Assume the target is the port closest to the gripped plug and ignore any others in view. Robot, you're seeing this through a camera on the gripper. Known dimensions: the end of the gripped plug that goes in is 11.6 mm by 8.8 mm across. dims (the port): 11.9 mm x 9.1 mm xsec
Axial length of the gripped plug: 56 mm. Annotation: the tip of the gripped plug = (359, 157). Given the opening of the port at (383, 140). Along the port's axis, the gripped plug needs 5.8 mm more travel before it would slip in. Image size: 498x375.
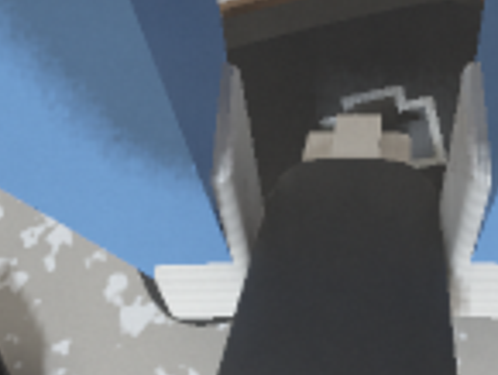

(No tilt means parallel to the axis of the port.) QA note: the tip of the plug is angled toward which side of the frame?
Right
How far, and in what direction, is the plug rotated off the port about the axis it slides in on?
14 degrees clockwise
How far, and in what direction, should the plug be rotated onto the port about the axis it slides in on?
14 degrees counterclockwise
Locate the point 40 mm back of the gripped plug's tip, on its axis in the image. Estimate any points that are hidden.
(342, 338)
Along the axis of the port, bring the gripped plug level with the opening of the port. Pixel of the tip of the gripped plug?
(359, 140)
